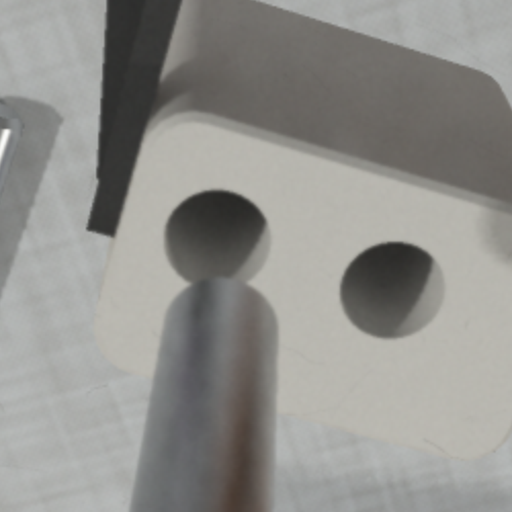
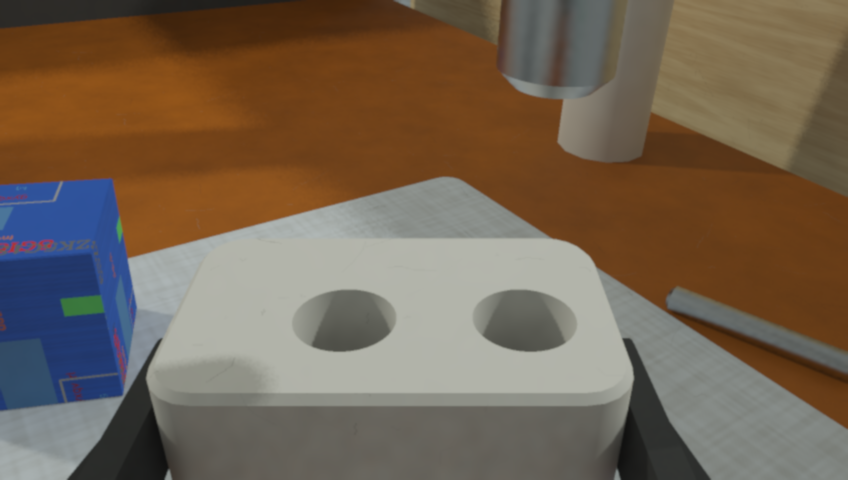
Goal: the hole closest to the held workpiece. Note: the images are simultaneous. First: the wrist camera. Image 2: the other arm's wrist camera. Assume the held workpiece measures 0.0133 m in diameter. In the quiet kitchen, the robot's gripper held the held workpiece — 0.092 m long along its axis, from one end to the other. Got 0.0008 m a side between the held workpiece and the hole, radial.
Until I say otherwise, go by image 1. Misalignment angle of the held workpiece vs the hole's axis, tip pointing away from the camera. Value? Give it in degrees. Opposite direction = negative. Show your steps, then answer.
If it were straight, the held workpiece would be seen about 25° from end-on
It's seen about 25° from end-on
Its tail end leans 25 - 25 = 0°
So: 0
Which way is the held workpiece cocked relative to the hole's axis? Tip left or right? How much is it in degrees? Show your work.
Tip at (221, 323)
30 mm back along its center line: (208, 451)
If it were straight, that would be at (219, 451)
The difference has a component of 10.7 px left
At about 10.08 px/mm, that's 10.7 / 10.08 = 1.1 mm
Its tail end leans asin(1.1 / 30) = 2° that way, so its tip points right
So: Right, 2°
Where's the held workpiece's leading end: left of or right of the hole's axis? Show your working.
Tip at (221, 323), hole at (217, 241)
Gap along the axis ≈ 35.9 mm
Pushed straight in, it lands at (223, 213)
Its miss has a component of 6.0 px right
Scale that way ≈ 7.26 px/mm
Offset = 6.0 / 7.26 = 0.8 mm
So: Right
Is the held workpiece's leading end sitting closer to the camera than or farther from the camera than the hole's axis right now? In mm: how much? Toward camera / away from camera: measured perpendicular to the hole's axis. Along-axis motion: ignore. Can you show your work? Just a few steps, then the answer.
Image 1: tip at (221, 323), hole at (217, 241)
Image 2: tip at (553, 85), hole at (524, 318)
Let g be the gap along the axis, d the offset away from image 1's camera, and s the offset to the right in image 1
s ≈ 0.8 mm
In image 1 it looks 9.5 mm out along the axis: 0.37 g + 0.93 d = 9.5
In image 2 it looks 26.6 mm out along the axis: 0.81 g + 0.54 d - 0.25 s = 26.6
Solving: g = 35.8 mm, d = -4.0 mm
So: Closer, 4.0 mm
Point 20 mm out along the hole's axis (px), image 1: (215, 300)
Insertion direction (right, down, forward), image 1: [-0.01, -0.50, 0.87]
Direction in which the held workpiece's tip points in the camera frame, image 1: [0.02, -0.50, 0.87]
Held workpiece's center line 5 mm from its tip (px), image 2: (558, 41)
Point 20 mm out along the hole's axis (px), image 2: (535, 194)
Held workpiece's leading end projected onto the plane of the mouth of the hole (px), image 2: (529, 336)
